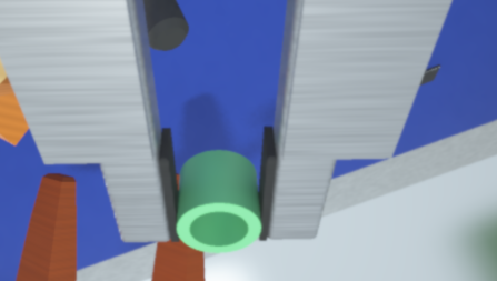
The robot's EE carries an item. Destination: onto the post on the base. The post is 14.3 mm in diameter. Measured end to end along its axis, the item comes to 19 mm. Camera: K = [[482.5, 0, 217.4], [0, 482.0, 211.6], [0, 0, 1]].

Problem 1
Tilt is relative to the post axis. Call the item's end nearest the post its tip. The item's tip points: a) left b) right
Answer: b
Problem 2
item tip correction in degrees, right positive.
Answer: -16.9
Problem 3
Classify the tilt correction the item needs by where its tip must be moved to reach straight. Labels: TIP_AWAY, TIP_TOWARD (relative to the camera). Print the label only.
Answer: TIP_TOWARD
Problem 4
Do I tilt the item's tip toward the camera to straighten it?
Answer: Yes.
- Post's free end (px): (170, 39)
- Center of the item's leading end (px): (218, 177)
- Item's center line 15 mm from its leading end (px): (218, 218)
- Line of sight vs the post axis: 52.7°
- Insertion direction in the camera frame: [-0.39, -0.87, 0.30]
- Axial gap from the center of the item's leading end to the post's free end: 49 mm
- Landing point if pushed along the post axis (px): (157, 45)
